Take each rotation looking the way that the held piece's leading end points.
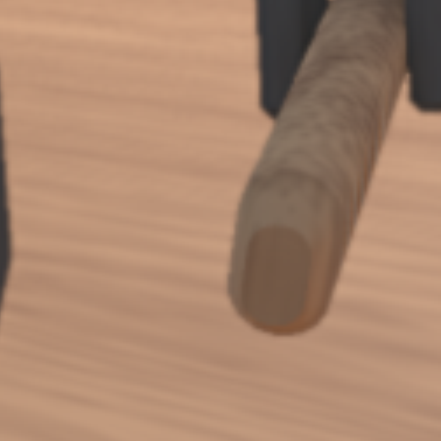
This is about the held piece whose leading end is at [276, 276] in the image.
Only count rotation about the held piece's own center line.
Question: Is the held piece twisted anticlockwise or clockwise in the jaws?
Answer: anticlockwise
